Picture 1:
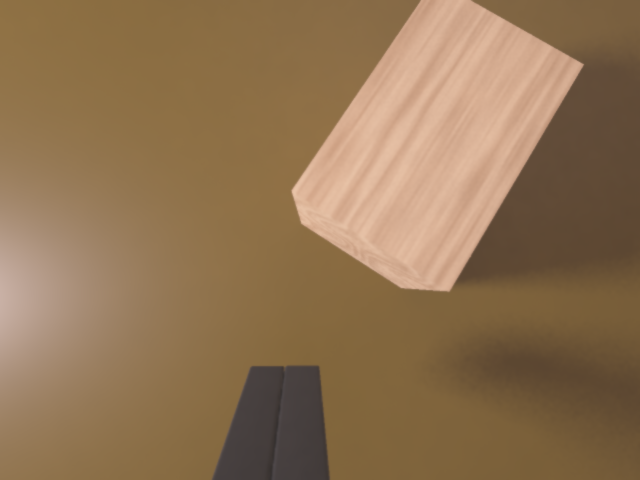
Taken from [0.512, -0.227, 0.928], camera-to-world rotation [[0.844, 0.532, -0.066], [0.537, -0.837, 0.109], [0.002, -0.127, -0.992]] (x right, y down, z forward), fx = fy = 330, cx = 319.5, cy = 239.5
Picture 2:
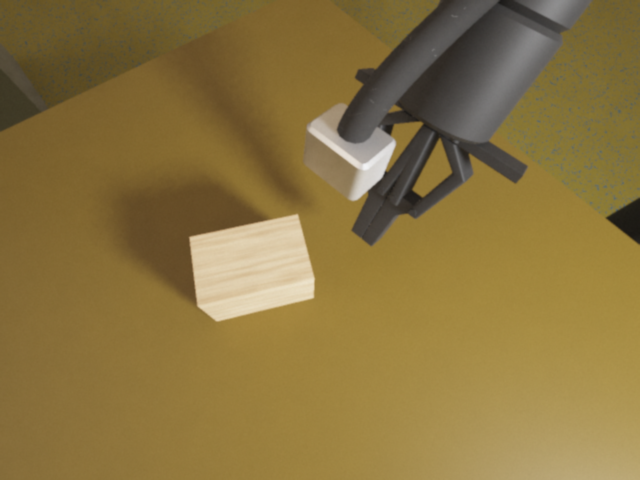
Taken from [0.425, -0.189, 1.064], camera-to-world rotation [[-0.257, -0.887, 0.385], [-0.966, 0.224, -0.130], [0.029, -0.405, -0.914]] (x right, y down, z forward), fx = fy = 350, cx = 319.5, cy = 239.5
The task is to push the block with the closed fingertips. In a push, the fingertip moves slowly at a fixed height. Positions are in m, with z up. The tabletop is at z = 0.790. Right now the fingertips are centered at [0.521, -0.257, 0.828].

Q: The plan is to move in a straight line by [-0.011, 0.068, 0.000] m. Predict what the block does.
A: It slides, and turns clockwise by about 5° (seen from above).
